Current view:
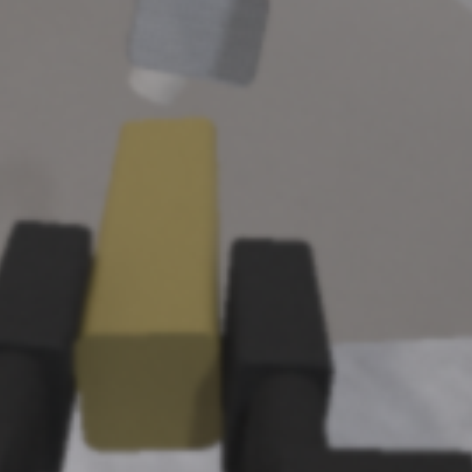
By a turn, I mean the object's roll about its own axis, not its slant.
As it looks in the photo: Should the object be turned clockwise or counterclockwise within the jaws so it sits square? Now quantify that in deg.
clockwise, 7 degrees
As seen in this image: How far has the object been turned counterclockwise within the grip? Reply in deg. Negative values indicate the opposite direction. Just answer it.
+7
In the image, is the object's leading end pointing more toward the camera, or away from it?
away
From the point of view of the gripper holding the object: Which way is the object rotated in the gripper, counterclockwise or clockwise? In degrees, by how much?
counterclockwise, 7 degrees
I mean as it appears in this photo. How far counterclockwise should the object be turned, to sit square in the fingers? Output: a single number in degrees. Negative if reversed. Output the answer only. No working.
-7
